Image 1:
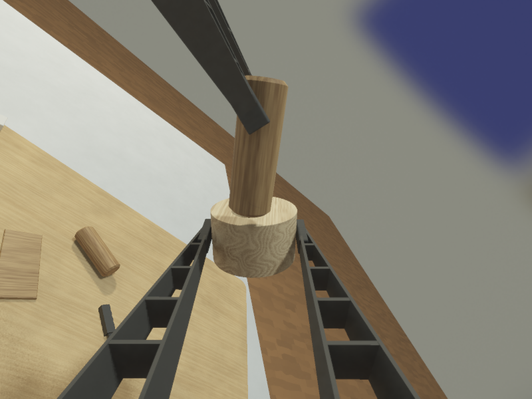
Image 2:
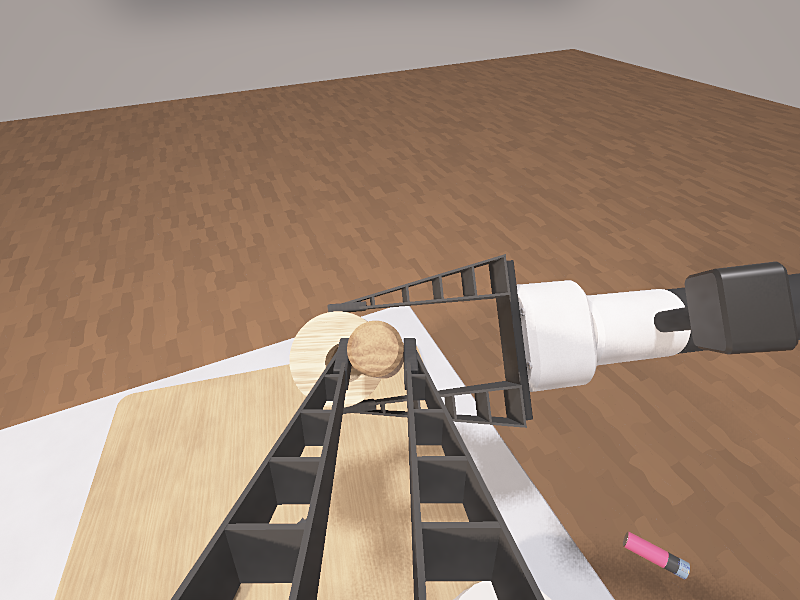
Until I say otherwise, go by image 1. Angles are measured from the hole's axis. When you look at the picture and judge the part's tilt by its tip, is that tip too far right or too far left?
The tip is too far left.

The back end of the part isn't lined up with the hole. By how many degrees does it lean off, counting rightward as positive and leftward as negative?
+7°

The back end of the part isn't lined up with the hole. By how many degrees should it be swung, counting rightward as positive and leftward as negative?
-7°

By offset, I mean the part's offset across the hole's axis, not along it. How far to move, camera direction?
22.6 mm away from the camera.

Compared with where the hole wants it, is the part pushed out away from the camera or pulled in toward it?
Pulled in

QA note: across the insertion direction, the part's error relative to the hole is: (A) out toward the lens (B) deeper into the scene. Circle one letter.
A
